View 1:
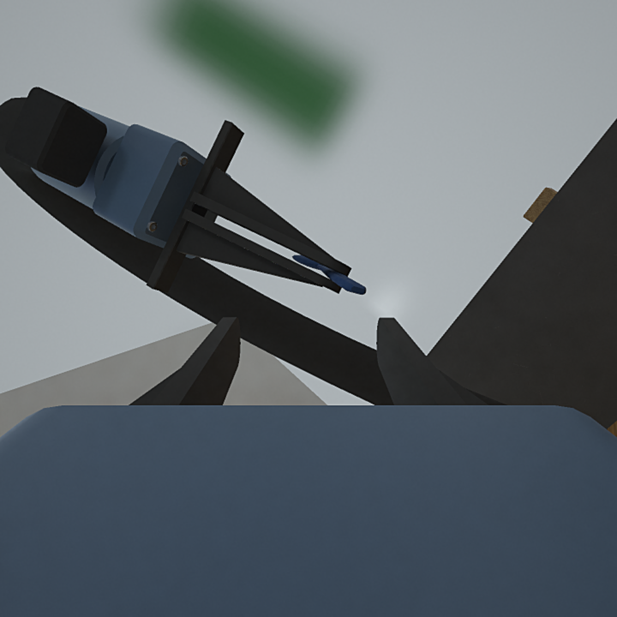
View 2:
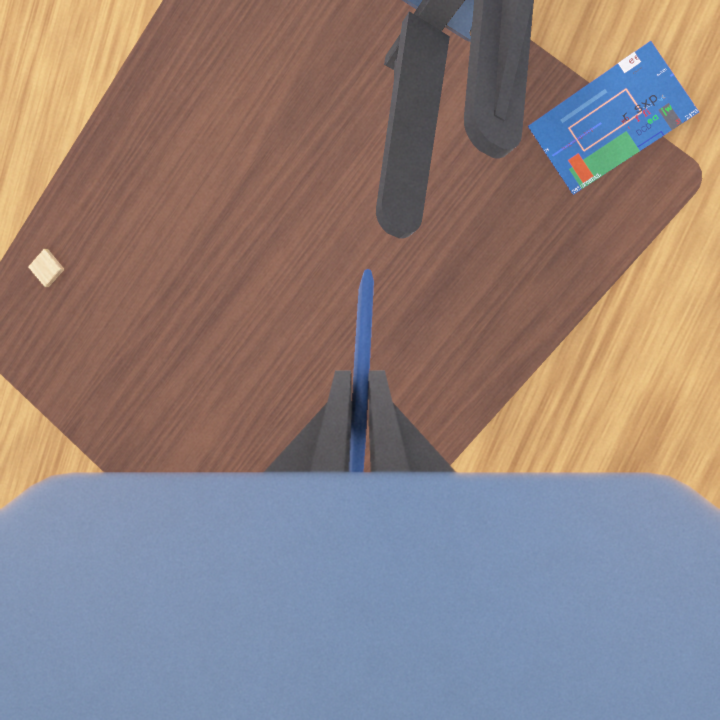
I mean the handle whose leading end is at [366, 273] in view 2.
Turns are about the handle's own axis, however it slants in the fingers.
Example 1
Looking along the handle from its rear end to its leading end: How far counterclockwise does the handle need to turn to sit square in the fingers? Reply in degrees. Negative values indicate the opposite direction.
12

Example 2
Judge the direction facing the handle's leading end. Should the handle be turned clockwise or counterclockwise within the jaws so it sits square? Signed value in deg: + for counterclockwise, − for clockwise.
-12

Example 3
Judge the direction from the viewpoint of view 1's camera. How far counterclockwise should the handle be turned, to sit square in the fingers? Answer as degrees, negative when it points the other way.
-12
